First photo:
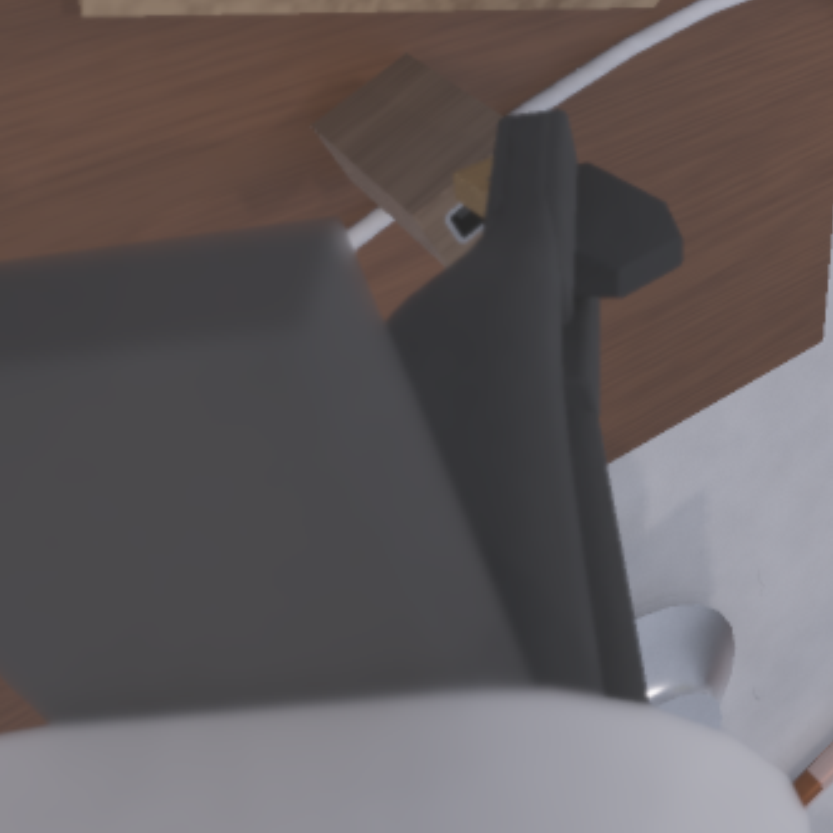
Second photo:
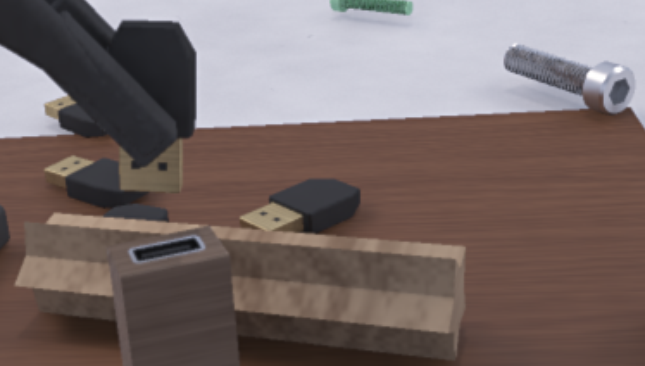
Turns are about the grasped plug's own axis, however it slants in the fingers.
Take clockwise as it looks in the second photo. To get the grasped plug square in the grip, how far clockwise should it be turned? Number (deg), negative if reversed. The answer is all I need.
-10
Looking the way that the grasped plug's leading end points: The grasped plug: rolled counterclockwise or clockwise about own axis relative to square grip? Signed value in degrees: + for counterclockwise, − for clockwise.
-10
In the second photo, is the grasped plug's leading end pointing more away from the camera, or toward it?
Away
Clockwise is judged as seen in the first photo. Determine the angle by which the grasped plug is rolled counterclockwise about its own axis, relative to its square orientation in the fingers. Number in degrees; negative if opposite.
-10
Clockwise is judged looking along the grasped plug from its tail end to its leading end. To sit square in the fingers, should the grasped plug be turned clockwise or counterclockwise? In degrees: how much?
Counterclockwise, 10 degrees
